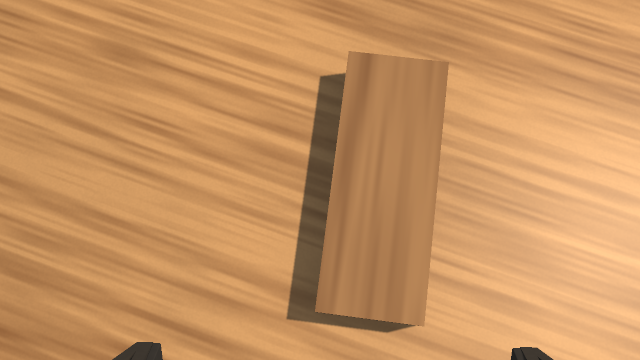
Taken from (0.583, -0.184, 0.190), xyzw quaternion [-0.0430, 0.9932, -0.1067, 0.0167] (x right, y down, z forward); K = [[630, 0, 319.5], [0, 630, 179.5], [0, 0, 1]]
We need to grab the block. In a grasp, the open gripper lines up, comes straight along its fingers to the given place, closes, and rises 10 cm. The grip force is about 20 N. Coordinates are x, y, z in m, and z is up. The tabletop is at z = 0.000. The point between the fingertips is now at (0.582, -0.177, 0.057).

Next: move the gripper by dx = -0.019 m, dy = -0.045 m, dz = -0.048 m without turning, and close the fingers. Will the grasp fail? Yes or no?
No

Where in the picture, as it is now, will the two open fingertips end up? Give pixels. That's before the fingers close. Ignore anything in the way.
(292, 191) and (536, 193)

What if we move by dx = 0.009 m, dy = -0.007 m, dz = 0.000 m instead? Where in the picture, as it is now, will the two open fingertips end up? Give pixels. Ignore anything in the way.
(125, 315) and (467, 319)
